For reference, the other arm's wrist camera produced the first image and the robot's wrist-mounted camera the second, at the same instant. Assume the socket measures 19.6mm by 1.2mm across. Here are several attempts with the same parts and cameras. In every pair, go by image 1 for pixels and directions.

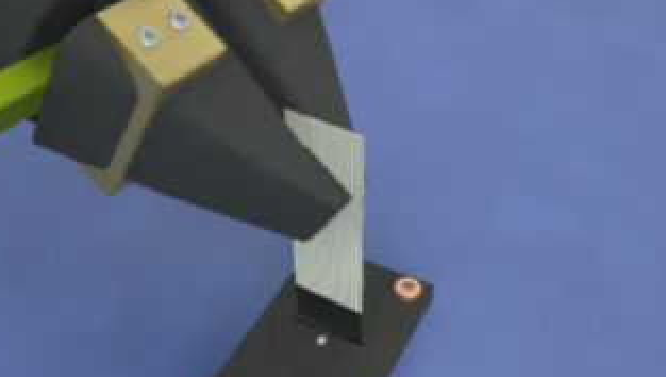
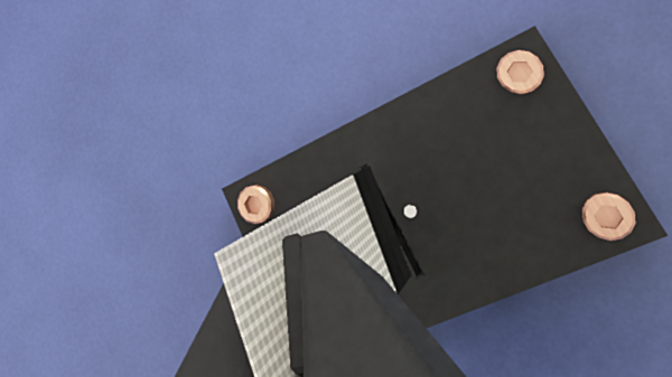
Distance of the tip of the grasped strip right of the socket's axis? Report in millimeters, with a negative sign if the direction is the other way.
0

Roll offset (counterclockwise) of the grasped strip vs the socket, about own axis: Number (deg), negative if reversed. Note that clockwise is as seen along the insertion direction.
-8

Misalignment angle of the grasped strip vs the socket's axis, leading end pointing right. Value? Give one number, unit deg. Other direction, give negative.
2

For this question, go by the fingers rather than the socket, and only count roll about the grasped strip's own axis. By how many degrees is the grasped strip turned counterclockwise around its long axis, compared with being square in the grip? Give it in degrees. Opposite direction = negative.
0

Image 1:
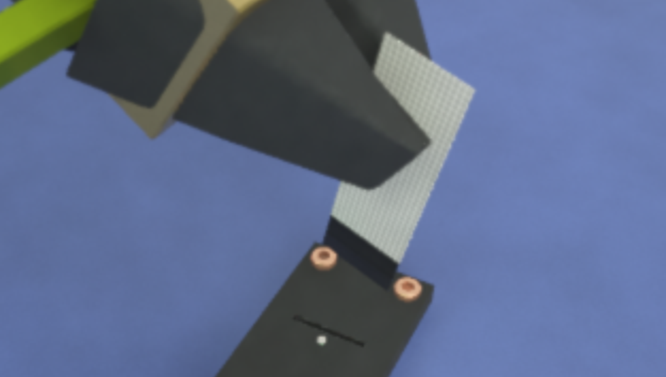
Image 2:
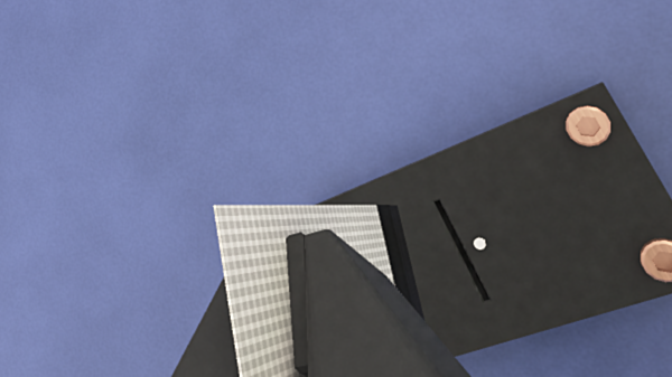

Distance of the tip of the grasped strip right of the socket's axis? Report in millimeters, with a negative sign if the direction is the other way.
6

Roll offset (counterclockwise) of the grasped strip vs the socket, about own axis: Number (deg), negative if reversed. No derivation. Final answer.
-10

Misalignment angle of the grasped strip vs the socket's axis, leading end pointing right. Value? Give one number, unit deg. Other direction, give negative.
-11

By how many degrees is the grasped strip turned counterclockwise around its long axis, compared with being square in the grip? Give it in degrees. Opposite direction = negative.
-4

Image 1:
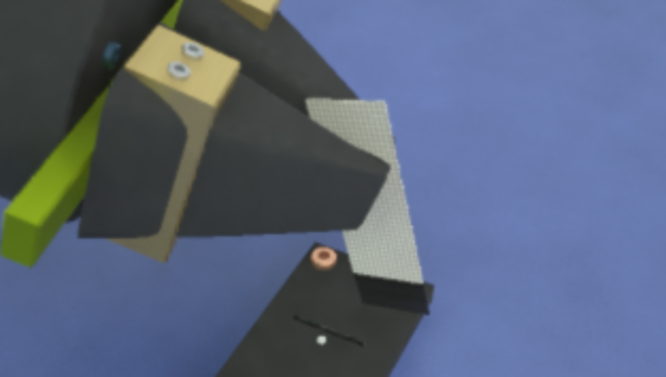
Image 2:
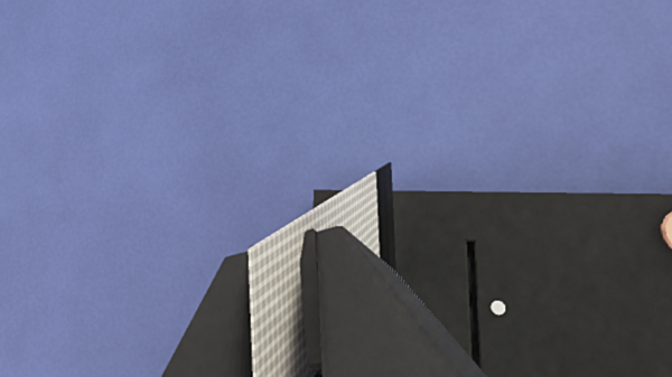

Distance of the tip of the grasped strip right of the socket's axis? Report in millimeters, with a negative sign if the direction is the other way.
16

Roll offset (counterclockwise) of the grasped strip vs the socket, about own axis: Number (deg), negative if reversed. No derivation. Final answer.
-2

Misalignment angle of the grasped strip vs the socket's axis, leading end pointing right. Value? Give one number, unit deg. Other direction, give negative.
15

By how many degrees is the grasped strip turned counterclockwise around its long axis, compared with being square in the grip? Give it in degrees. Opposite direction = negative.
-19

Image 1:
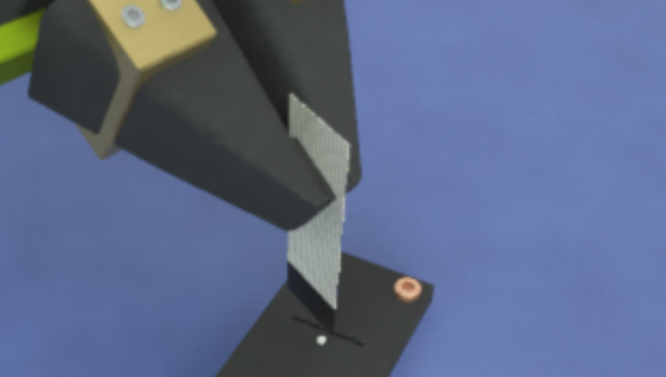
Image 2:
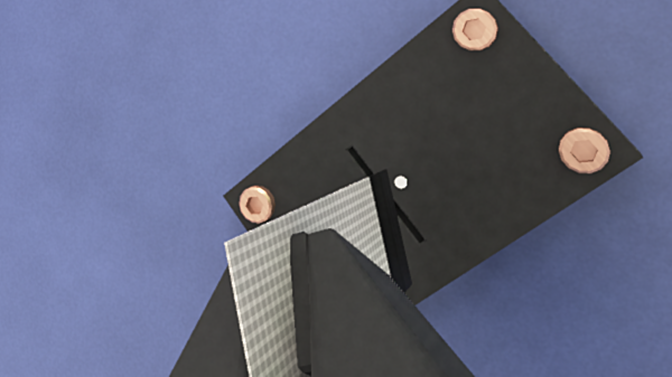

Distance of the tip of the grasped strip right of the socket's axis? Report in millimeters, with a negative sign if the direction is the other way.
-5

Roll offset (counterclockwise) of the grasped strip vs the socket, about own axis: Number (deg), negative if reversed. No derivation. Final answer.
-27

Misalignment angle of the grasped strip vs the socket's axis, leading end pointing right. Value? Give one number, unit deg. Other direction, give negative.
-2

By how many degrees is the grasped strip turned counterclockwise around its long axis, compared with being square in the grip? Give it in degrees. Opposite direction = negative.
-8

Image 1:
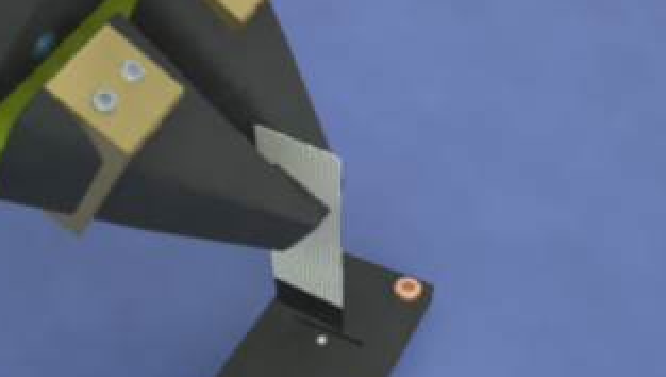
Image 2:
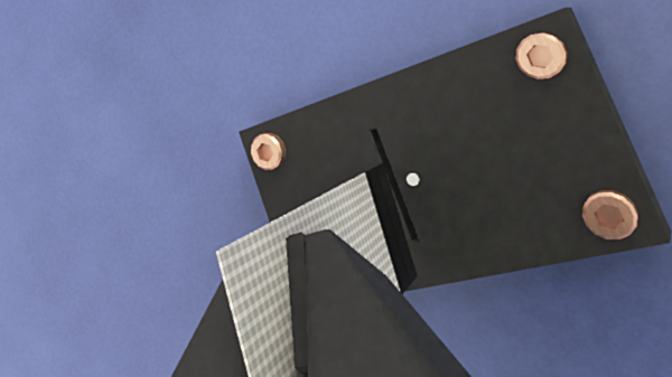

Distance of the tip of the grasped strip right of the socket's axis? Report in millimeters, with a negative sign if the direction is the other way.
-5

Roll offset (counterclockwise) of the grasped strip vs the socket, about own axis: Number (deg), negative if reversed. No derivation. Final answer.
-4

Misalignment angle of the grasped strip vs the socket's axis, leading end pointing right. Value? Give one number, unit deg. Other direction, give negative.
2

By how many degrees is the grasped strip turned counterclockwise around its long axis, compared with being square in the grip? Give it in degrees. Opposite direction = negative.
-4

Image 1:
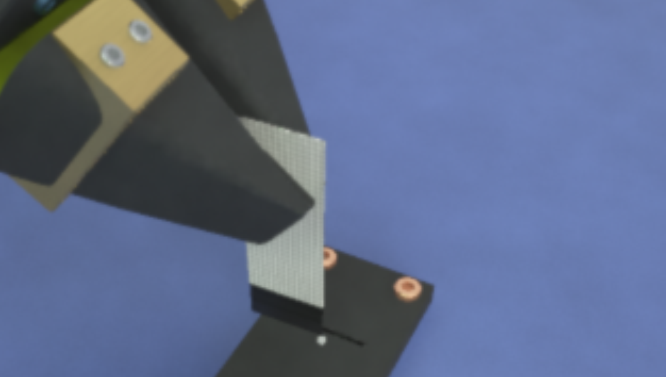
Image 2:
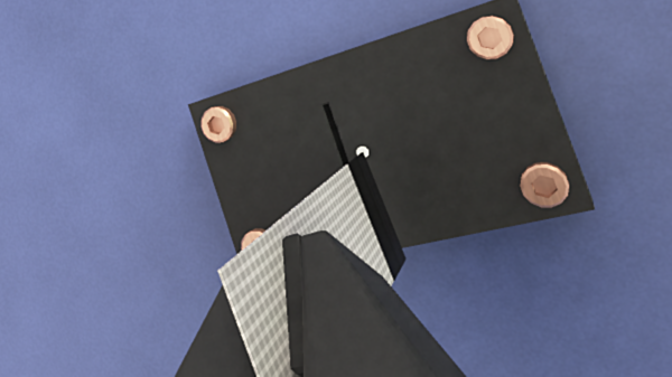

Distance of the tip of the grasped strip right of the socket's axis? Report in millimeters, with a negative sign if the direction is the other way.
-10

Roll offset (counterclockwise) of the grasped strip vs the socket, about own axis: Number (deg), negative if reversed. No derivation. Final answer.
3

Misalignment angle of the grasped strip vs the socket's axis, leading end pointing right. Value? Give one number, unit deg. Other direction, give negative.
0

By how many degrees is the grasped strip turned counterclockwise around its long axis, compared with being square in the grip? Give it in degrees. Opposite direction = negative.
0
